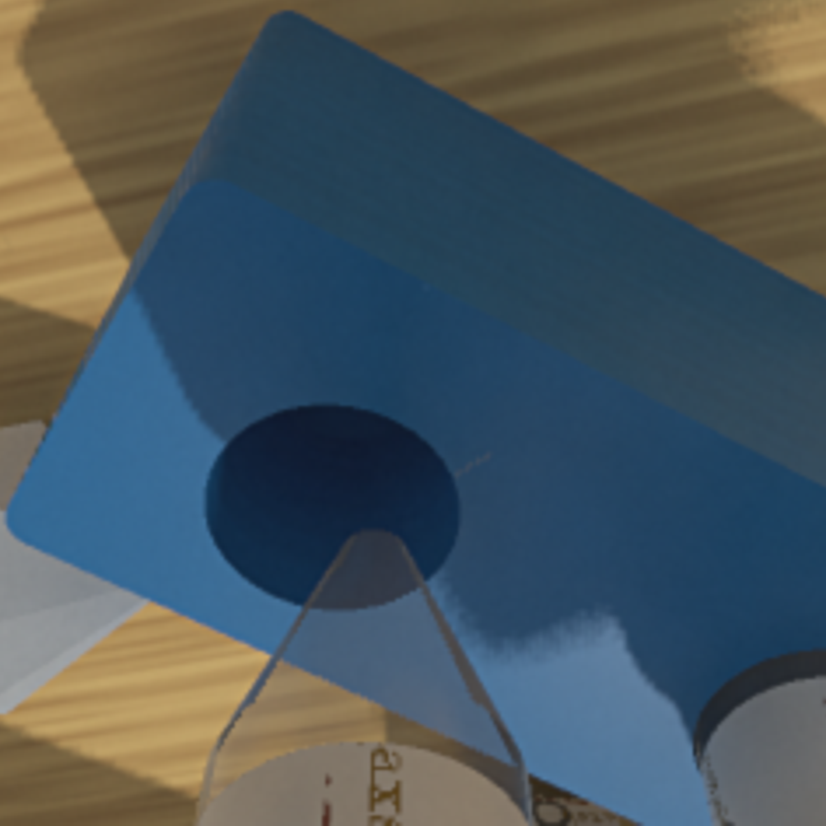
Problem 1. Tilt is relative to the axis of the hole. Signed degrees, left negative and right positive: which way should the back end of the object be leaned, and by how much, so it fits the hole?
-2°

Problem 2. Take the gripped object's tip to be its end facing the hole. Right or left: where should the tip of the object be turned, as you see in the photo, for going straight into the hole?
right

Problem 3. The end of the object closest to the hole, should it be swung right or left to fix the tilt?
It should be swung right.

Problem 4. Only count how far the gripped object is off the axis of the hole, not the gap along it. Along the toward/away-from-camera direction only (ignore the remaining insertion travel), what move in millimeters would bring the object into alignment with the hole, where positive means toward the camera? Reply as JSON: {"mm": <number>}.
{"mm": 0.6}

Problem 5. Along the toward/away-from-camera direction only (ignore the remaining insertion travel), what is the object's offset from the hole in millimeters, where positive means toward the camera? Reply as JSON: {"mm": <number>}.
{"mm": -0.6}

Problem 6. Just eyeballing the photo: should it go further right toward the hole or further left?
It should go further left.

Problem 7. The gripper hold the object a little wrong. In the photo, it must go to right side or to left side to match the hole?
Left side

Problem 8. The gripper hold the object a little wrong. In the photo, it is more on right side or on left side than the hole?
Right side
